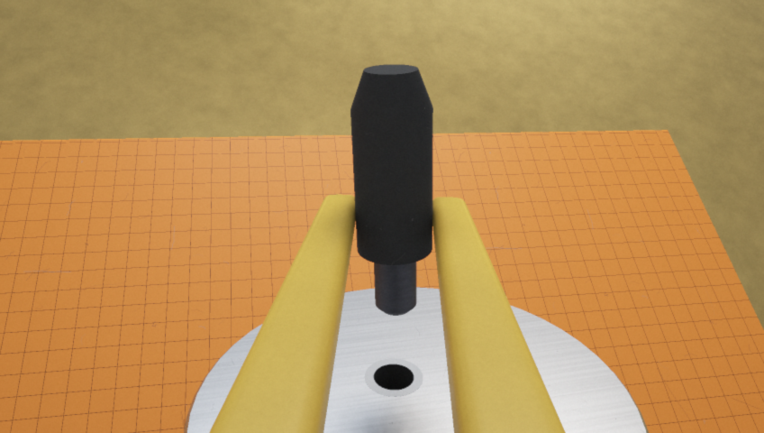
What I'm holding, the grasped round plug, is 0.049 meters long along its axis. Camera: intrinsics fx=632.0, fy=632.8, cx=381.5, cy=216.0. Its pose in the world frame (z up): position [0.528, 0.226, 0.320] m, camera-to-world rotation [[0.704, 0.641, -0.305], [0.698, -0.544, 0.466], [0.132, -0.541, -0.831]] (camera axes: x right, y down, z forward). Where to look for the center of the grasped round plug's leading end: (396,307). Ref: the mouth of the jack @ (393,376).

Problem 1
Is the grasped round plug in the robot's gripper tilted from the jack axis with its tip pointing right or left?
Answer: Right

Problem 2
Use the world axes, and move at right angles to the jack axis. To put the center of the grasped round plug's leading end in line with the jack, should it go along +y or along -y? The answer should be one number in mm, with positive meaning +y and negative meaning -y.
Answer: 0

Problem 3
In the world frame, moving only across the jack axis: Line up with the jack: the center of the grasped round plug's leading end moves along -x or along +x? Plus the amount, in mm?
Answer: 0 mm

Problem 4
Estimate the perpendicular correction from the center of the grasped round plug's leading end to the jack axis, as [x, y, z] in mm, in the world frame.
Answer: [-0.1, -0.1, 0.0]

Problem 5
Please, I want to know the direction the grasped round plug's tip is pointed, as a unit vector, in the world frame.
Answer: [0.49, -0.30, -0.82]

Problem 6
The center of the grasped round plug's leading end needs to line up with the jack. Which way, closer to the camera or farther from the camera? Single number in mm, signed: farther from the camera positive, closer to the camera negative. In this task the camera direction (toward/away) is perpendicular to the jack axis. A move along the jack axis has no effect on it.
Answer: 0

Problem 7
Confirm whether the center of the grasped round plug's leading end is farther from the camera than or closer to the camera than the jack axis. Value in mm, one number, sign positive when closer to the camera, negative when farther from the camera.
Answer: 0

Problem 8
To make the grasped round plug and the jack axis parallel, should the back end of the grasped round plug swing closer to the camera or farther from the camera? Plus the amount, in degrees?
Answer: Closer, 1°

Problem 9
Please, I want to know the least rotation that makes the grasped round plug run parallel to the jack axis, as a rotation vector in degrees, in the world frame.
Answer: [0, 2, -1]
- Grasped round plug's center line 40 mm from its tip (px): (391,120)
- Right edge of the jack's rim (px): (414,377)
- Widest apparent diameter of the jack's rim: 40 px
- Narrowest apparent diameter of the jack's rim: 26 px
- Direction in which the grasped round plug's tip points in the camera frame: [0.03, 0.92, 0.40]
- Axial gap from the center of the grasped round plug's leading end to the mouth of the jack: 18 mm
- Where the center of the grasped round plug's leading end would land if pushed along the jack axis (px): (394,376)
